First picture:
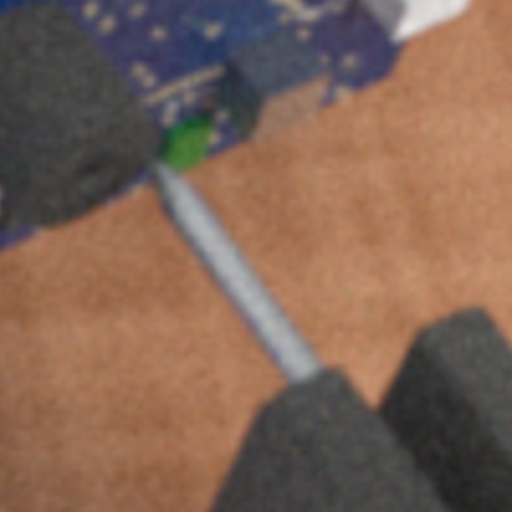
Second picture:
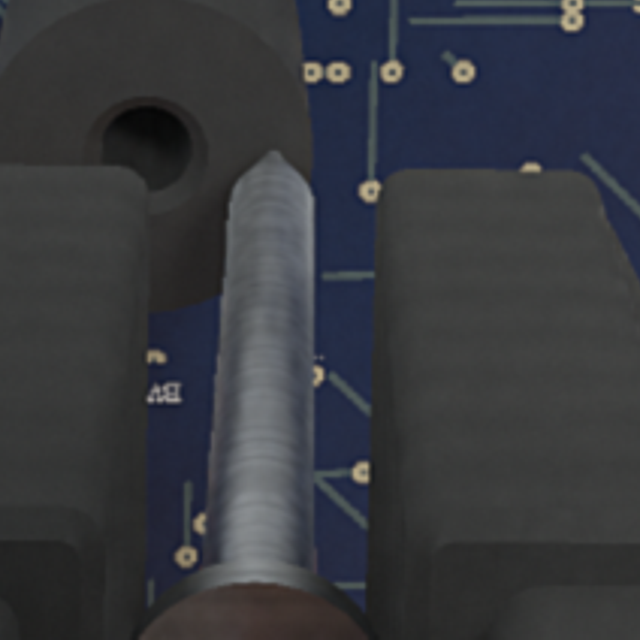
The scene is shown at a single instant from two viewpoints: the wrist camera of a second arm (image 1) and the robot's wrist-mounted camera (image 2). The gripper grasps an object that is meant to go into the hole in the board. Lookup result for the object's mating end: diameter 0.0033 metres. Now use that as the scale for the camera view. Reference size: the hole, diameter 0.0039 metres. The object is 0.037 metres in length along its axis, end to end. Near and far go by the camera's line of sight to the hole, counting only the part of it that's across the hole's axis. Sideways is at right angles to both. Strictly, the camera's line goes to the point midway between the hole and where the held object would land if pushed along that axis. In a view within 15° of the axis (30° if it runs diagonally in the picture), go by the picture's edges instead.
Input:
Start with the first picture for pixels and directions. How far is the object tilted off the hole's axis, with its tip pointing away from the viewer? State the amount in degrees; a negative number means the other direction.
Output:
+3
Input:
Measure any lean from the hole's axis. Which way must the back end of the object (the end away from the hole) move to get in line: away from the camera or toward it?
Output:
Away from the camera
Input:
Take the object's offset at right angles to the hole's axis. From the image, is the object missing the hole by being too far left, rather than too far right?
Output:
No
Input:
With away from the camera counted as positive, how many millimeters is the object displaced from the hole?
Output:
2.6 mm
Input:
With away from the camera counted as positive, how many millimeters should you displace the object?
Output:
-2.6 mm
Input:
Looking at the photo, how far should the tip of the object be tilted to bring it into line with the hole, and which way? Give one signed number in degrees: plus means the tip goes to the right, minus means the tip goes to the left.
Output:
-2°
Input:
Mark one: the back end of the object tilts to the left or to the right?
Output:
left
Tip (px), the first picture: (144, 153)
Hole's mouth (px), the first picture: (90, 175)
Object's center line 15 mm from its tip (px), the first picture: (244, 291)
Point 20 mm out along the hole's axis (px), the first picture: (233, 362)
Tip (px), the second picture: (273, 155)
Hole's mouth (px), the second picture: (145, 155)
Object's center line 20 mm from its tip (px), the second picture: (264, 393)
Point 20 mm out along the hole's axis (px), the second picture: (133, 408)
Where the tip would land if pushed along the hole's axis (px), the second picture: (273, 154)
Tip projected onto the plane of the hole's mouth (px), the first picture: (142, 151)
